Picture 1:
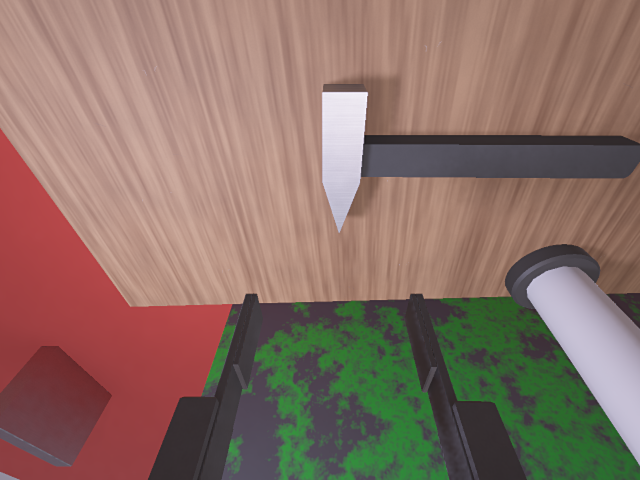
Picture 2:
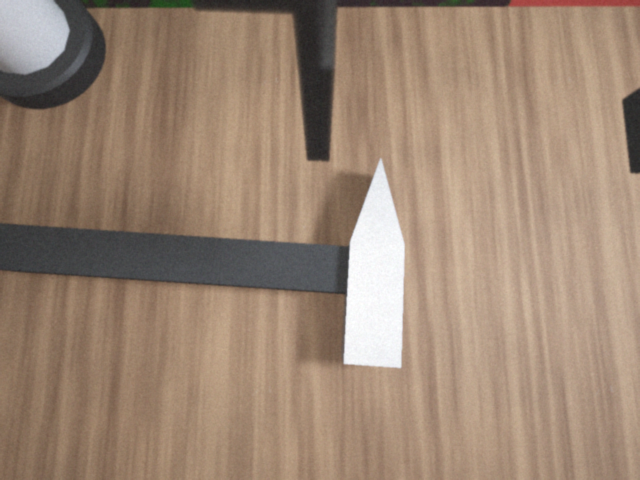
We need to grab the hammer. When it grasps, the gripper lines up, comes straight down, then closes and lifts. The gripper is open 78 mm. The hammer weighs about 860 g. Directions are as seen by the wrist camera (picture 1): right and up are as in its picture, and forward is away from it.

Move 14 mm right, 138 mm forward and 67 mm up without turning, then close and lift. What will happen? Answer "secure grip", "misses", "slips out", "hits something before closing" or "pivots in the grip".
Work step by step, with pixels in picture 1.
Open fingertips: (301, 208) and (379, 208)
Their height above the table: 7 mm
Way in: clear.
The fingers overlap it by 25 mm from their tips.
Width at the pads: 13 mm
Once gripped, the pads press on it about 15° from head-on.
Weight: about 860 g
Center of mass: (357, 153), 62 mm horizontally from the middle of where it's gripped
That's more twist than the pads can resist.
Answer: pivots in the grip

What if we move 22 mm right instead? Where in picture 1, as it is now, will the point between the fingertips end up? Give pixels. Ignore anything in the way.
(373, 306)

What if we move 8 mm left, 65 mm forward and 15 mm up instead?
(318, 266)
